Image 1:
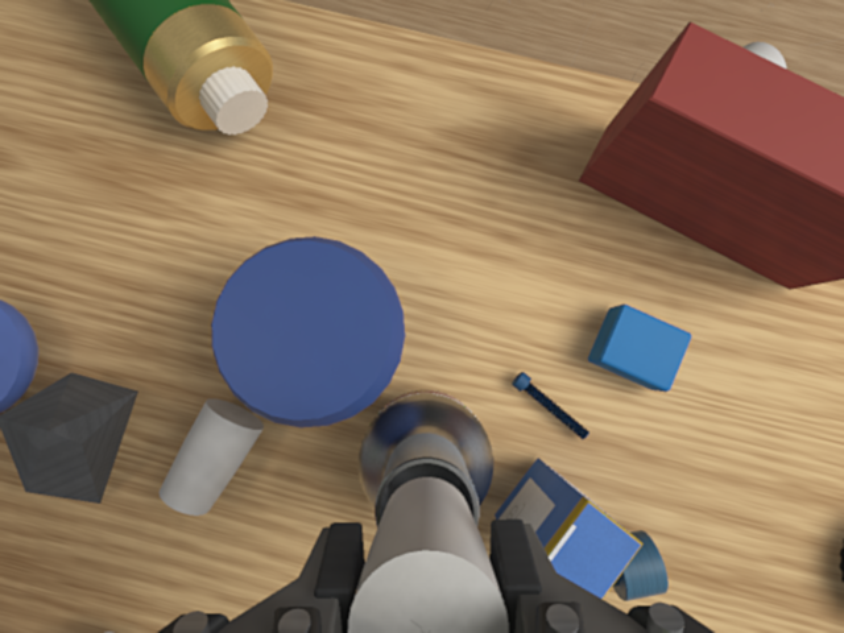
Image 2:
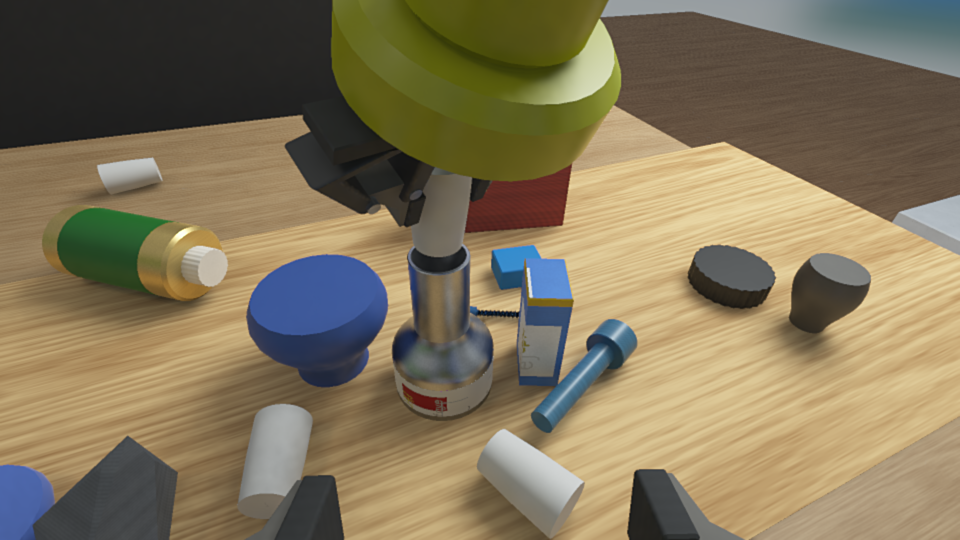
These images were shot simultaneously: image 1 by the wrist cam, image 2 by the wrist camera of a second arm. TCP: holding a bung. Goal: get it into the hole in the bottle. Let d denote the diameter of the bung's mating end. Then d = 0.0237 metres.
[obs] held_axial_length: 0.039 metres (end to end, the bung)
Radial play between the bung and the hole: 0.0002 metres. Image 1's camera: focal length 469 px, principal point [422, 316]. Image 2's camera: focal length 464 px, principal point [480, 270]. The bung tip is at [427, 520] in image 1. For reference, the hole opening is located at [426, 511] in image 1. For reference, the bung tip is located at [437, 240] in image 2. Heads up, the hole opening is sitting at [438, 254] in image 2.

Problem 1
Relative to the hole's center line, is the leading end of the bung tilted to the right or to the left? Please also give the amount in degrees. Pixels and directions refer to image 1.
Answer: 0°
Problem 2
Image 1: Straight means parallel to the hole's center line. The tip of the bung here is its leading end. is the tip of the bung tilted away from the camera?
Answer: no
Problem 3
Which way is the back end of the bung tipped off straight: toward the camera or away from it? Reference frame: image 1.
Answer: The back end is tipped away from the camera.
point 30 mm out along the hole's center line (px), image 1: [428, 561]
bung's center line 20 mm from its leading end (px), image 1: [427, 565]
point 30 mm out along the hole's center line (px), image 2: [435, 192]
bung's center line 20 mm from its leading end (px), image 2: [438, 200]
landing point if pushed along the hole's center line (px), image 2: [438, 254]
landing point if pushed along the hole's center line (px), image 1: [426, 510]
